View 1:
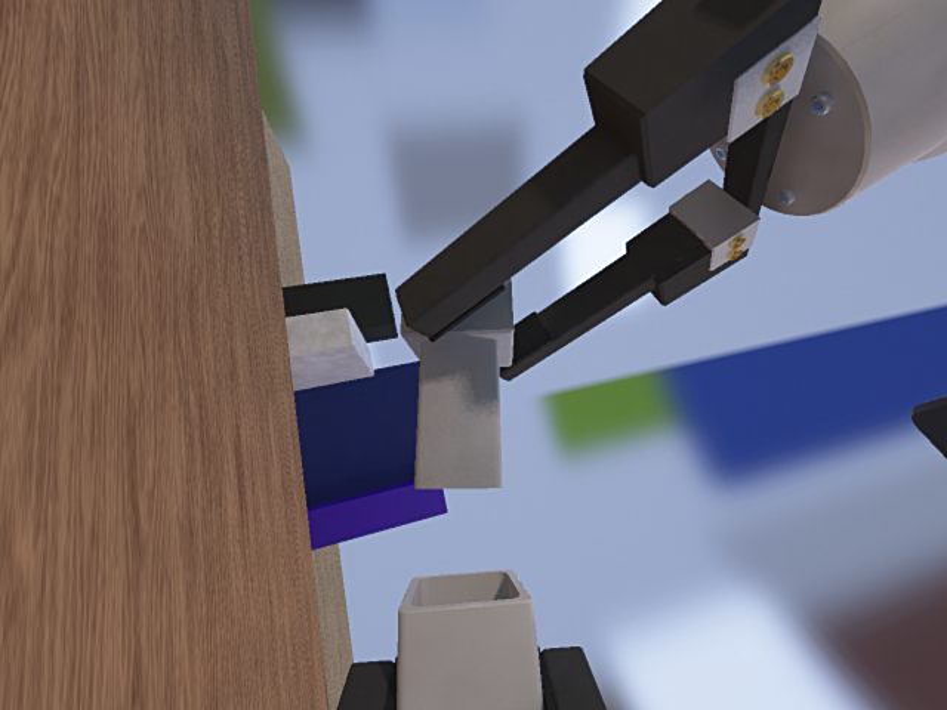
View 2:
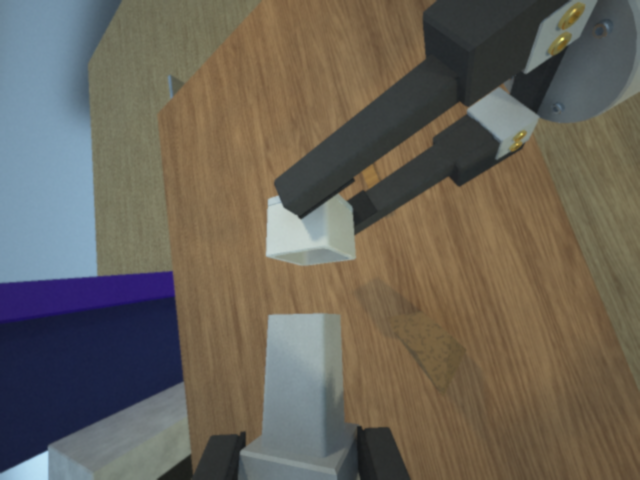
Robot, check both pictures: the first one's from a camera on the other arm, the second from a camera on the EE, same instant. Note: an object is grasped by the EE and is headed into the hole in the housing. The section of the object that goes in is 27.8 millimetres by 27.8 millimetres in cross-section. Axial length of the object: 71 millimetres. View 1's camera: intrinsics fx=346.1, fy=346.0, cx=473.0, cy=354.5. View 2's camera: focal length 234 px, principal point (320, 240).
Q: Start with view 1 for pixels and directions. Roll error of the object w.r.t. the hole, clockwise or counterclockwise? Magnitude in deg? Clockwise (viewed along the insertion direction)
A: clockwise, 8 degrees
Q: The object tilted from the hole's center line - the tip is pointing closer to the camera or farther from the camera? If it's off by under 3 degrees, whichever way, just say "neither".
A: neither
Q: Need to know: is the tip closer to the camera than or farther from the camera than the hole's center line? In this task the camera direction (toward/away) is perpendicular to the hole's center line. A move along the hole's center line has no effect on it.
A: farther
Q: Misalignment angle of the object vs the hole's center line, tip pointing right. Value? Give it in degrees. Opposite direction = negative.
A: -3
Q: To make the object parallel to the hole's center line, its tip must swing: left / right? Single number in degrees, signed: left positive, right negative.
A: -3
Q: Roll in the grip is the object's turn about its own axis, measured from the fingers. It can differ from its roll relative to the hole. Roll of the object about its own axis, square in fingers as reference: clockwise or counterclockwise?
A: counterclockwise
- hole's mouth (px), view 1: (464, 586)
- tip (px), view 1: (462, 487)
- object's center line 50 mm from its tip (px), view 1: (462, 350)
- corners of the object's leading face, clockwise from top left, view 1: (412, 488), (430, 486), (503, 486), (502, 488)
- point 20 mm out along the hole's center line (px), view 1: (461, 514)
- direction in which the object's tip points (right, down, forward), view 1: [0.01, 0.94, -0.34]
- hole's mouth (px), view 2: (313, 257)
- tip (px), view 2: (306, 314)
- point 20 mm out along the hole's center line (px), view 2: (314, 297)
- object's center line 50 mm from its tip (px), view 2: (305, 439)
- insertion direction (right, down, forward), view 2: [-0.03, -0.96, 0.28]
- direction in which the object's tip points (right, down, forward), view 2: [-0.01, -0.95, 0.32]
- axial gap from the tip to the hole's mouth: 2.81 cm
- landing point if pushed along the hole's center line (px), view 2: (305, 258)
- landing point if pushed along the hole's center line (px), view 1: (466, 583)
